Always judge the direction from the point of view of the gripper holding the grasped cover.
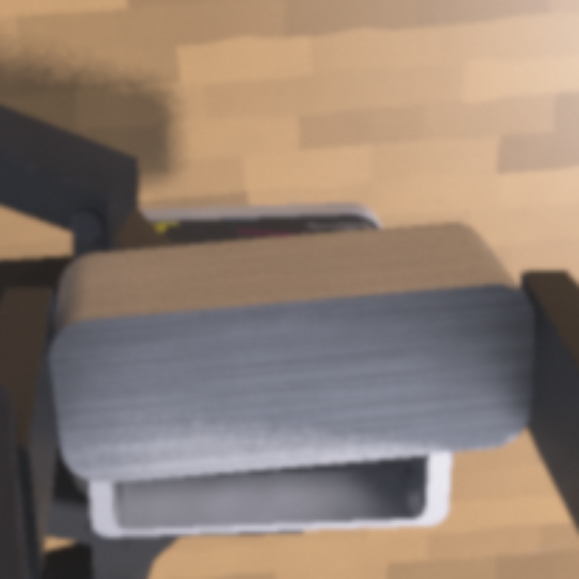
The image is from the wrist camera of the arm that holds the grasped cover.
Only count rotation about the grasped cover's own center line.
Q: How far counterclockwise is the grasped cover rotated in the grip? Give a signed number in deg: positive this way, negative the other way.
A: 3

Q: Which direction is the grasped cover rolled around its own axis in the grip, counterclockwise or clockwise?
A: counterclockwise

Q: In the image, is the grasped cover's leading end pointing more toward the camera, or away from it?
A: away
